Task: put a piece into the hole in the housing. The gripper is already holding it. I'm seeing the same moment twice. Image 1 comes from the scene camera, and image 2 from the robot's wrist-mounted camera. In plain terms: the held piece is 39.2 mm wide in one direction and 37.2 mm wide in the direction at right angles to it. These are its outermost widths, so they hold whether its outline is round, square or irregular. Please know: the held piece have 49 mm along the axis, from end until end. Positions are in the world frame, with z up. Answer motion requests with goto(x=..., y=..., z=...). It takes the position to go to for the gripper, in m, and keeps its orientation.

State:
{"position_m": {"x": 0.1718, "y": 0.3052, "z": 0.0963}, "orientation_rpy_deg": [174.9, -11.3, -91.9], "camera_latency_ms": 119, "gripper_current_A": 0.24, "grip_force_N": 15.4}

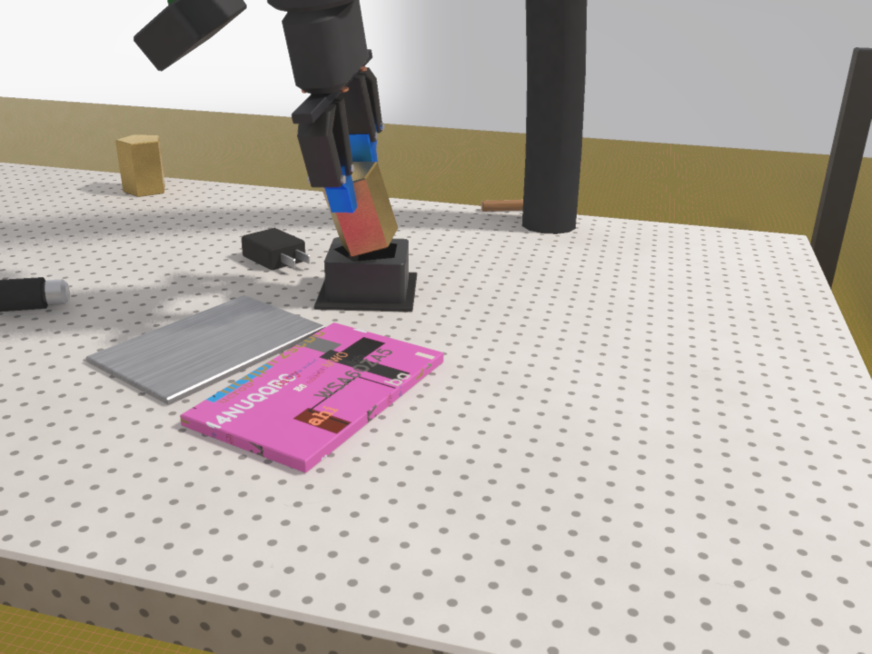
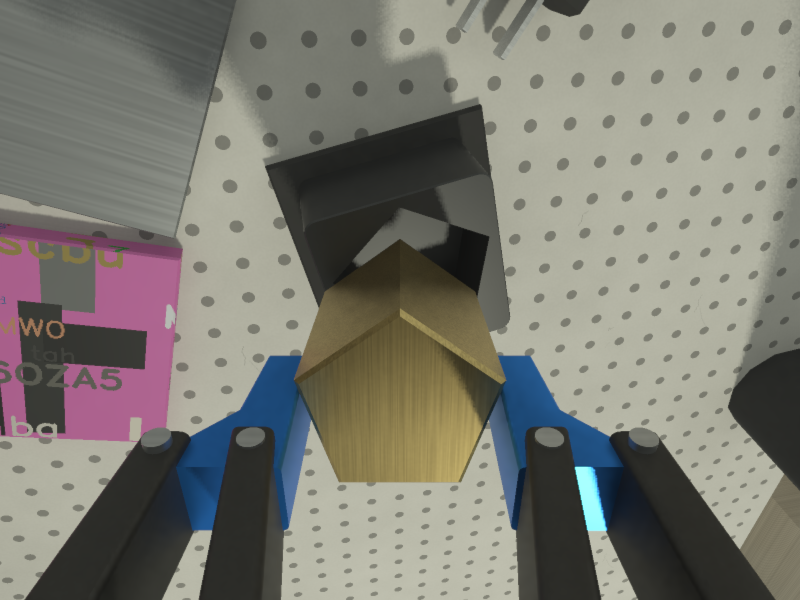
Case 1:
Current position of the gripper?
{"x": 0.1718, "y": 0.3052, "z": 0.0963}
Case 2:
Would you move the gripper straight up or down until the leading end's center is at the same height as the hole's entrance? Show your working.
Now at {"x": 0.1718, "y": 0.3052, "z": 0.0963}
Move by {"x": 0.0000, "y": 0.0000, "z": -0.0088}
x: 0.1718 + 0.0000 = 0.1718
y: 0.3052 + 0.0000 = 0.3052
z: 0.0963 - 0.0088 = 0.0875
=> goto(x=0.1718, y=0.3052, z=0.0875)
